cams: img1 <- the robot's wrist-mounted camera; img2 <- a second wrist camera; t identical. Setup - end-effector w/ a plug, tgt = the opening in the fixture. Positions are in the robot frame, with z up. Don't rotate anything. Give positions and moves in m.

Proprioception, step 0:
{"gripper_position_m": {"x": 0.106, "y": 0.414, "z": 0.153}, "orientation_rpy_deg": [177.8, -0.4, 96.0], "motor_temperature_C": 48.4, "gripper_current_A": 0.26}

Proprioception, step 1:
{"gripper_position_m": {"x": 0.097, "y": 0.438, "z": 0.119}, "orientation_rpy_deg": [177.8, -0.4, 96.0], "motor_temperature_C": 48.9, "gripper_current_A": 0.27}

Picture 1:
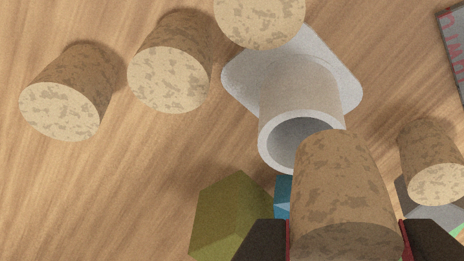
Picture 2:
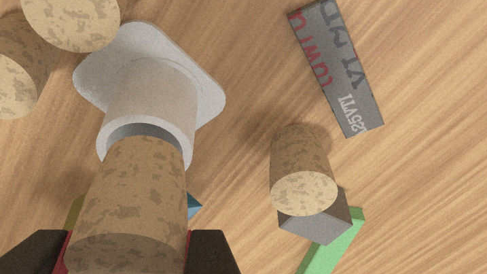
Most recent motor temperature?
48.9 C
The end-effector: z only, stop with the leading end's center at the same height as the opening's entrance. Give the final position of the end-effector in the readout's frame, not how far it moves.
{"x": 0.097, "y": 0.438, "z": 0.096}
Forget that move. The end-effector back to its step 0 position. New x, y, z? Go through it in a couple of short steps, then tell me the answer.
Now at {"x": 0.097, "y": 0.438, "z": 0.119}
Move by {"x": 0.009, "y": -0.024, "z": 0.034}
x: 0.097 + 0.009 = 0.106
y: 0.438 - 0.024 = 0.414
z: 0.119 + 0.034 = 0.153
So: {"x": 0.106, "y": 0.414, "z": 0.153}
